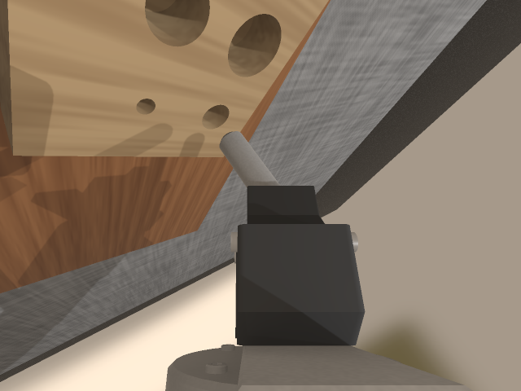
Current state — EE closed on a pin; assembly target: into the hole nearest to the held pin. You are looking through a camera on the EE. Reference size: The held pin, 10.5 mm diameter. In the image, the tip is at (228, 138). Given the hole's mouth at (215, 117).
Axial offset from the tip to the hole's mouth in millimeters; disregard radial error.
18.0 mm
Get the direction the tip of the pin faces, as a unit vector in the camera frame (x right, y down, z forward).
[-0.53, -0.78, 0.33]
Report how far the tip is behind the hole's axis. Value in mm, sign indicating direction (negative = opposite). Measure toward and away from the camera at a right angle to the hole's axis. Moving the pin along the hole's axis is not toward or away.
-7.3
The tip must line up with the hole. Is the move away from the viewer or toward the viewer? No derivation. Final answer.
Away
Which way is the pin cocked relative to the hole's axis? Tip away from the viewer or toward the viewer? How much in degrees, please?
Toward, 1 degree
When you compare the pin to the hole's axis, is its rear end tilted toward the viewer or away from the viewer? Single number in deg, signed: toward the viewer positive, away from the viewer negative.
-1
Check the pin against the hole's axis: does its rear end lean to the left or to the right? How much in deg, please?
Right, 1 degree
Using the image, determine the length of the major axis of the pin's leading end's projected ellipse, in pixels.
18 px
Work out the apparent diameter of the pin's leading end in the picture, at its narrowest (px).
10 px
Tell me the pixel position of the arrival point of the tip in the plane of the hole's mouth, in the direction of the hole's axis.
(208, 108)
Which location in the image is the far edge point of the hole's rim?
(221, 125)
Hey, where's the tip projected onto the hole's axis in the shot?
(235, 145)
